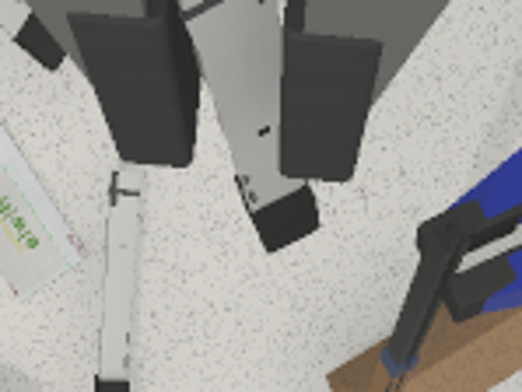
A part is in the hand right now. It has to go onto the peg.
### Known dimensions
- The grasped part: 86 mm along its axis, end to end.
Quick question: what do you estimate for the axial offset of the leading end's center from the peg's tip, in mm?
4.0 mm
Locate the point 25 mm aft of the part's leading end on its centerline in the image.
(270, 168)
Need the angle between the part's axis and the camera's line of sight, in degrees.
17°
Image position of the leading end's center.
(282, 215)
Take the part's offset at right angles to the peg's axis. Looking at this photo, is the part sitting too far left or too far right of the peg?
It's sitting too far left.
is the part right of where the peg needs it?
no
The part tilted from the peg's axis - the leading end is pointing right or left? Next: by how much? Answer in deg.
right, 3°
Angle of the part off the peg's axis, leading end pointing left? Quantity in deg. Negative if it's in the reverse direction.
-3
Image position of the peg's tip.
(451, 235)
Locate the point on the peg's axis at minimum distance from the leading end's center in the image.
(455, 224)
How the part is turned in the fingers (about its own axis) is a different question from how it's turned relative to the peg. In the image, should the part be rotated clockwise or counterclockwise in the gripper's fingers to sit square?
clockwise
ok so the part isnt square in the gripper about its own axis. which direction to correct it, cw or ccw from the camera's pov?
cw
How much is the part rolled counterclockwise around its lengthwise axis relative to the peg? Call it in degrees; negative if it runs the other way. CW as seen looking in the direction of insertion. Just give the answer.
-4
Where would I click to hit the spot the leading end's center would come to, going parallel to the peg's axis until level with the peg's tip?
(281, 226)
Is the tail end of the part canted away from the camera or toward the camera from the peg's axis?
toward
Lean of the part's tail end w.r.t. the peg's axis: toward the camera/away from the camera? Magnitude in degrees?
toward, 14°
